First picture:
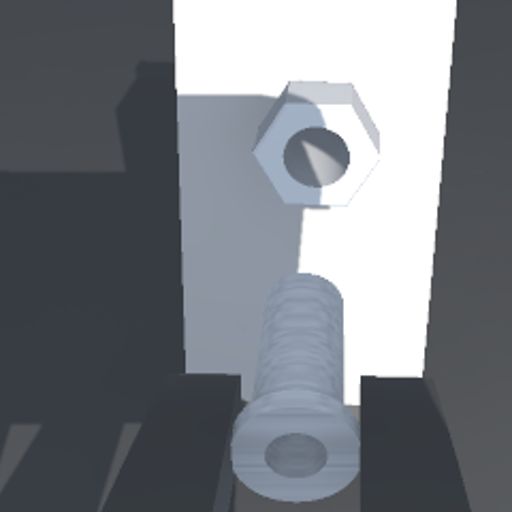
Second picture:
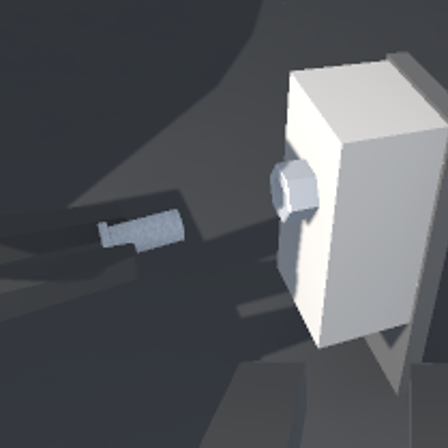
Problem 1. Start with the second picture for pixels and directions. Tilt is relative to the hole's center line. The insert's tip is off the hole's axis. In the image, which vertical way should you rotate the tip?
Down

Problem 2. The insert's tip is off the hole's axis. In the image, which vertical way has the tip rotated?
Up

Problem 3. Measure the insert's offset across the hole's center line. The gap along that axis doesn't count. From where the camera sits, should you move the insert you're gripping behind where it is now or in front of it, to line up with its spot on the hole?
In front

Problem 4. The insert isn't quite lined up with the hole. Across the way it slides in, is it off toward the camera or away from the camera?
away

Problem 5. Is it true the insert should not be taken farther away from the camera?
Yes

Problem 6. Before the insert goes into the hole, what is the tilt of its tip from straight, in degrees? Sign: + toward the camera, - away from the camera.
+2°

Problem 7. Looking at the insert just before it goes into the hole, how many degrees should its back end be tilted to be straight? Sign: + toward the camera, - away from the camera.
+2°

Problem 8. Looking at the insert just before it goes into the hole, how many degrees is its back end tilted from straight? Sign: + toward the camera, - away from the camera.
-2°

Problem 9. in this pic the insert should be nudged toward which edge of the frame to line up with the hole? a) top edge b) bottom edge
a
